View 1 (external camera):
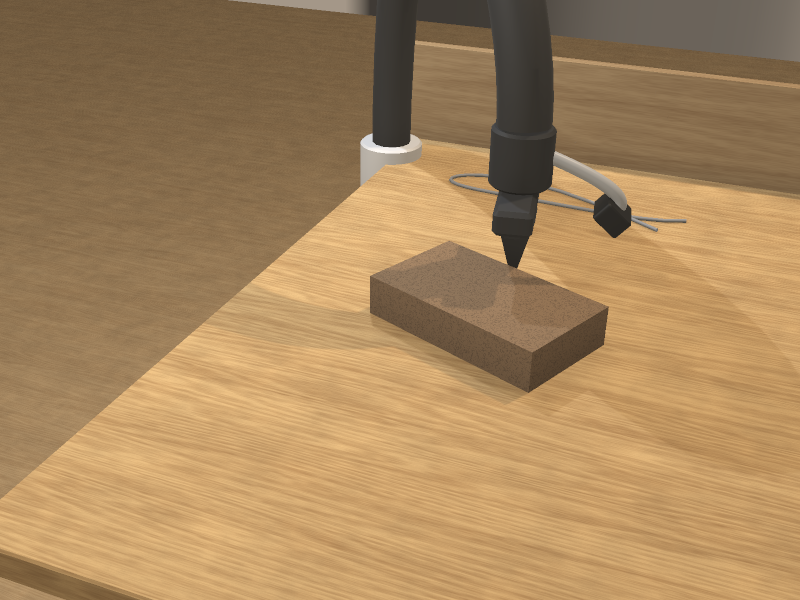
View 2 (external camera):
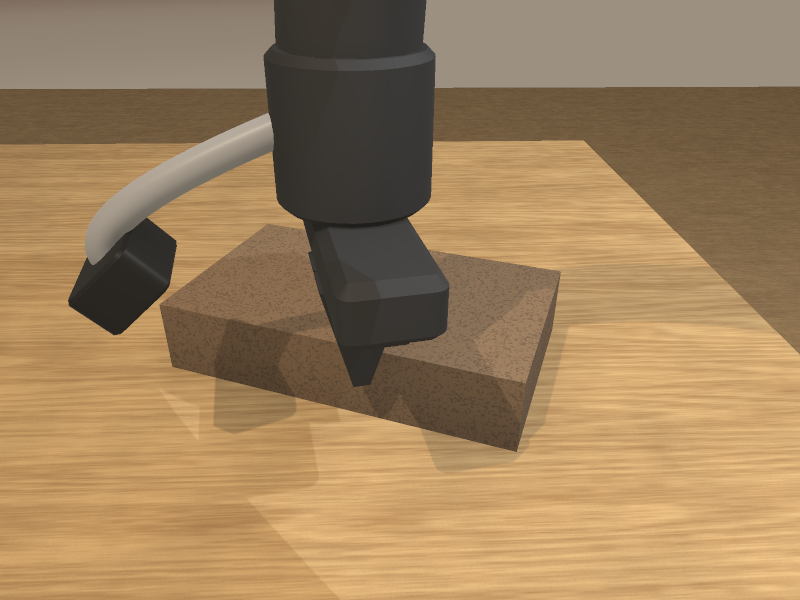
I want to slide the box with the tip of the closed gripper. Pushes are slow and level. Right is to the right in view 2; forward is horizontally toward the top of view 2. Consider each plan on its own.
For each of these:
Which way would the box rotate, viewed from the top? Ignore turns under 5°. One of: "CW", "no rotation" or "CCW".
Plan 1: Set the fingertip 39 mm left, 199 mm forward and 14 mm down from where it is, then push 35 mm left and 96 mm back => CCW
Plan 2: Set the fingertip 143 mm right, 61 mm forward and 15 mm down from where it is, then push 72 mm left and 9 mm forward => no rotation
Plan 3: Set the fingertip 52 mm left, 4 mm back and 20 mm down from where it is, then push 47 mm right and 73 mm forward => no rotation
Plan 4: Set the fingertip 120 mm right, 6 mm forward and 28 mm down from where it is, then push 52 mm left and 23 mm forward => no rotation
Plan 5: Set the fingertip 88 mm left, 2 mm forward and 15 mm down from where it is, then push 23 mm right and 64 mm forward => CW
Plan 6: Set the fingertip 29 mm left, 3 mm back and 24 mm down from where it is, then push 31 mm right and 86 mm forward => no rotation
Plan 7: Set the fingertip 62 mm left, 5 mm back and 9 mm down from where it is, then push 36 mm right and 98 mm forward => CW
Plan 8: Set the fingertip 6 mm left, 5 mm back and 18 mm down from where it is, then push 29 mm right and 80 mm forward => CCW
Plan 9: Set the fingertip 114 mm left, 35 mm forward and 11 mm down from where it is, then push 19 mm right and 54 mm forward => CW
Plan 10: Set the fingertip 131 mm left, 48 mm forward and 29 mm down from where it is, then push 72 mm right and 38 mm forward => CW
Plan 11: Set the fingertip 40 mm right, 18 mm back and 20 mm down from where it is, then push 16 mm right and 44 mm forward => CCW
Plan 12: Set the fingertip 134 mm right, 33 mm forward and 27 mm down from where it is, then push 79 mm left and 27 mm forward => no rotation
